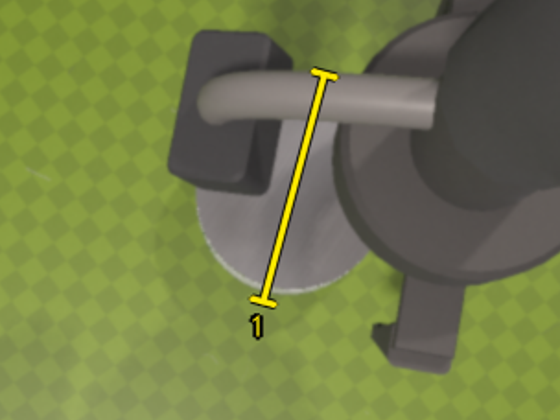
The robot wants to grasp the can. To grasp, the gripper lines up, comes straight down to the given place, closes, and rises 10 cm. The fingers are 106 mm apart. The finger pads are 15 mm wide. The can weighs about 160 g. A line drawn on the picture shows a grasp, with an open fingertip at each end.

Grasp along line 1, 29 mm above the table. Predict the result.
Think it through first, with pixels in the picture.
Open fingertips: [263, 301] and [324, 74]
Way in: clear.
The fingers overlap it by 6 mm from their tips.
Width at the pads: 84 mm
Once gripped, the pads press on it head-on.
Weight: about 160 g
Center of mass: [289, 199], 0 mm horizontally from the middle of where it's gripped
The pads can hold that.
Answer: It's held firmly, and lifts cleanly.
